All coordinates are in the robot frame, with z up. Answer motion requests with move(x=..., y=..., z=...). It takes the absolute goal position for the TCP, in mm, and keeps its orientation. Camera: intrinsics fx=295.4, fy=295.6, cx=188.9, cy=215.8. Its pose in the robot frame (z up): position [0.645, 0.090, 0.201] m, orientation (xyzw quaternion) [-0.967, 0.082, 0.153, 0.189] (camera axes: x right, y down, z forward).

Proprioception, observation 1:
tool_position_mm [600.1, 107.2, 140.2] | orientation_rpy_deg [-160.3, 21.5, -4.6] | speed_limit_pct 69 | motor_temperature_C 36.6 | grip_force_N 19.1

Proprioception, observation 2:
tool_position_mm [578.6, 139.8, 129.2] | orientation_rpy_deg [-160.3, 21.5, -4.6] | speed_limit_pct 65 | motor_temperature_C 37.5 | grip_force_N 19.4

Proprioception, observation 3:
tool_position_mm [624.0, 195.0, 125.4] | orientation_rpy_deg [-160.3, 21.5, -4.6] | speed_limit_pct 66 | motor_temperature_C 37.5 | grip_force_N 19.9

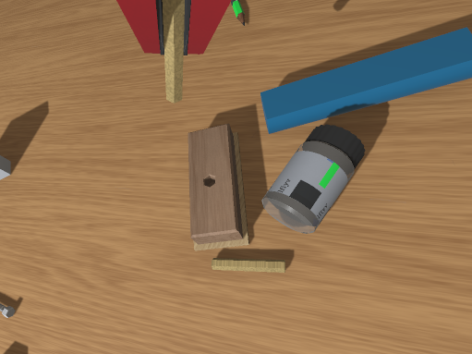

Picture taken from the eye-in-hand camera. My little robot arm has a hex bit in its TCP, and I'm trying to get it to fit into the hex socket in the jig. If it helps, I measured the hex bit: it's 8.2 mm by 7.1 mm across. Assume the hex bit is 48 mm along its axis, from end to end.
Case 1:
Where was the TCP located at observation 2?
[578.6, 139.8, 129.2]
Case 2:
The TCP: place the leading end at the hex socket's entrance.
move(x=618.4, y=194.2, z=44.9)
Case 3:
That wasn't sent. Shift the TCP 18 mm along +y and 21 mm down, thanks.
move(x=624.0, y=213.0, z=104.4)
